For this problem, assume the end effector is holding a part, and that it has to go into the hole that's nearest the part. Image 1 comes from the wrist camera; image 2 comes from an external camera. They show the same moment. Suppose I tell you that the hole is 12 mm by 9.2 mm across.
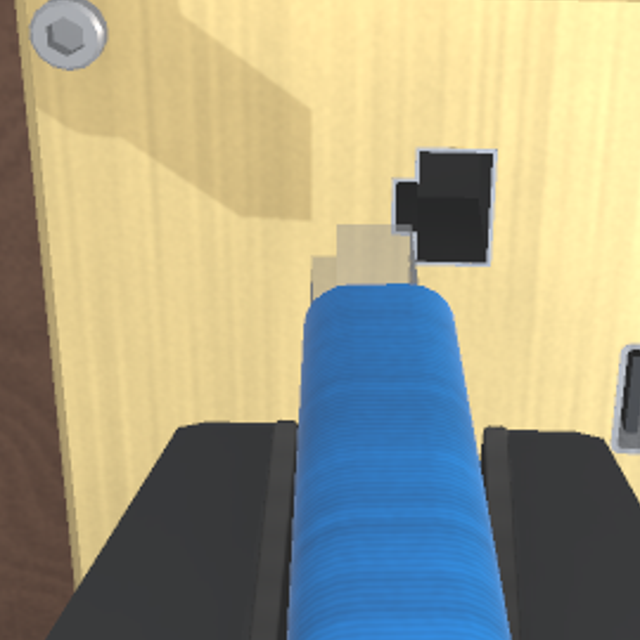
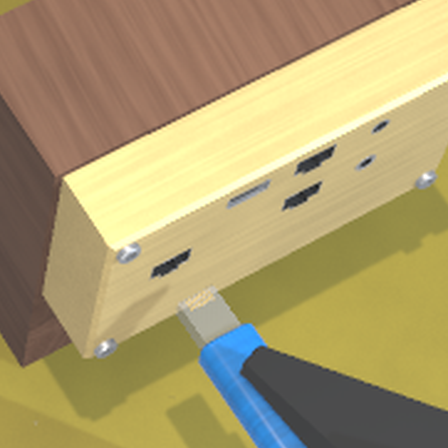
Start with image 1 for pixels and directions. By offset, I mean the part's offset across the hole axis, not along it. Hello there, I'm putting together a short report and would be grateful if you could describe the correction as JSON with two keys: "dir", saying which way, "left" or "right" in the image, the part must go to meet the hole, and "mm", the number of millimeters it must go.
{"dir": "right", "mm": 7.8}
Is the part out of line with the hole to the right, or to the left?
left
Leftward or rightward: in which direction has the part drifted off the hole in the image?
Leftward
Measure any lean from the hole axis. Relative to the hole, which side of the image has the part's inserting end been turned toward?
Left
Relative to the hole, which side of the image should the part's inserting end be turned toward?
Right
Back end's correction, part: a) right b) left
b
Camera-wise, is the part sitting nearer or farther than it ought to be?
farther
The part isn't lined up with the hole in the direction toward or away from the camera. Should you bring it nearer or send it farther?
Nearer
